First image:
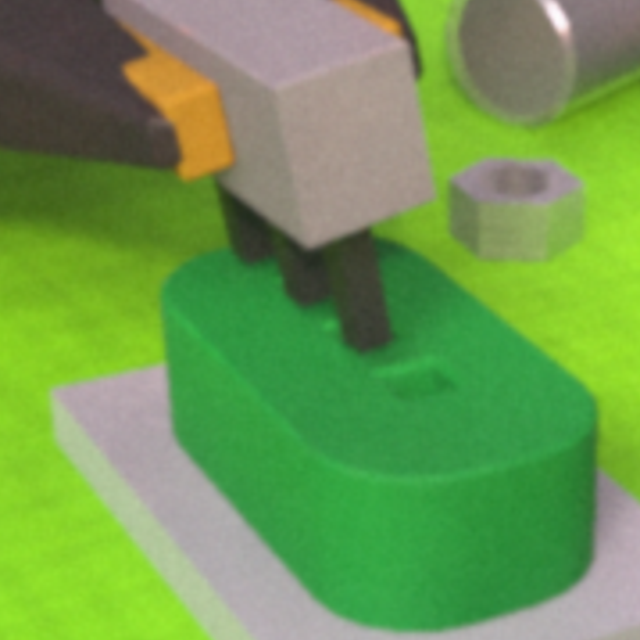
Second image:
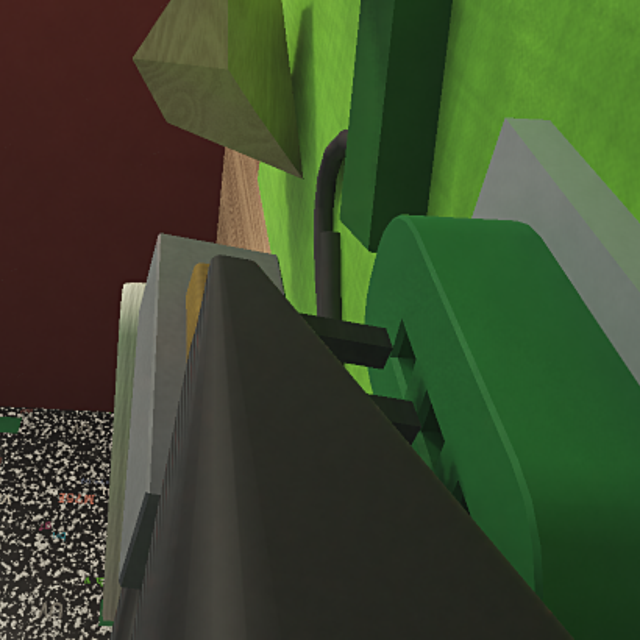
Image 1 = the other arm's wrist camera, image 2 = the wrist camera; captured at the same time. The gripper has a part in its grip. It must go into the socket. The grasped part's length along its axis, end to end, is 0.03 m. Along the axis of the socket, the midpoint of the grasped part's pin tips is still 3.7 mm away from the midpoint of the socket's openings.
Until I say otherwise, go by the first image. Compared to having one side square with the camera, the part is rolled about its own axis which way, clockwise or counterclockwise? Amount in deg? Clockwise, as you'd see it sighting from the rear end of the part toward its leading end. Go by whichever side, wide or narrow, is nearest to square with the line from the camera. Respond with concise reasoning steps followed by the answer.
Across its leading end, its midline runs from (293, 301) to (325, 288)
Square to the camera, that would run from (291, 298) to (327, 291)
So it's rolled about 22° counterclockwise
Answer: 22° counterclockwise
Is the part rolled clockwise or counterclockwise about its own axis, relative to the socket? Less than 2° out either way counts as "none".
Counterclockwise
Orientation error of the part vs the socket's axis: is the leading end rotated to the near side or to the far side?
Far side
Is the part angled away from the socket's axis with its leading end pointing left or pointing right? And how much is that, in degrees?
8° right
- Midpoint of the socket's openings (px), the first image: (366, 329)
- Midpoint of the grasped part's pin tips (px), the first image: (309, 295)
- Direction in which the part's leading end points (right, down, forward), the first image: [0.06, 0.81, 0.58]
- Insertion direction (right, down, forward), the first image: [-0.07, 0.87, 0.50]
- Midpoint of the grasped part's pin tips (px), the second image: (410, 425)
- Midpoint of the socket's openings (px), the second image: (427, 435)
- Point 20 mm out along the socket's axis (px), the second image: (256, 427)
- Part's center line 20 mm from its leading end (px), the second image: (235, 395)
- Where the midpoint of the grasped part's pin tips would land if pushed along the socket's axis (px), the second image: (444, 426)
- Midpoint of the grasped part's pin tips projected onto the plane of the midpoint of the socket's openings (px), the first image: (311, 329)
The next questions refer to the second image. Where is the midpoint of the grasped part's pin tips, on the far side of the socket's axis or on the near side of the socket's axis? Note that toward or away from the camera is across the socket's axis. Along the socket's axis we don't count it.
Near side
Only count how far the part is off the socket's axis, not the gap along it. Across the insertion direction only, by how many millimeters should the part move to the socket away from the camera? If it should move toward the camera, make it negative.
+5.3 mm
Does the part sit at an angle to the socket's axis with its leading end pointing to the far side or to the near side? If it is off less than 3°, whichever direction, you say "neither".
Far side
